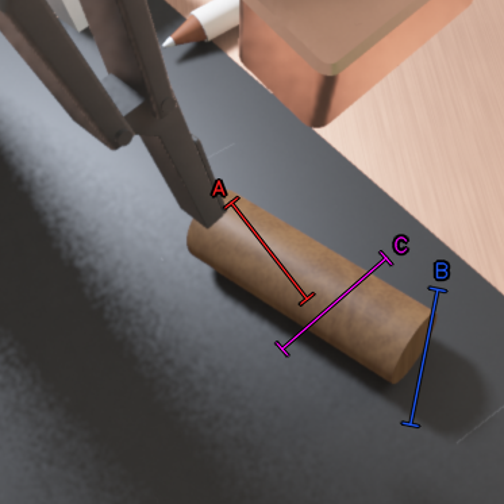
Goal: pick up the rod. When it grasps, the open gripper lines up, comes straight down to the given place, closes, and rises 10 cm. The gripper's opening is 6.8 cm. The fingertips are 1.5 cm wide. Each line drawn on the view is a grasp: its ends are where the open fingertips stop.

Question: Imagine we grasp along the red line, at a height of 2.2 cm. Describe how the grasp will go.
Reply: A finger hits the rod on the way in.
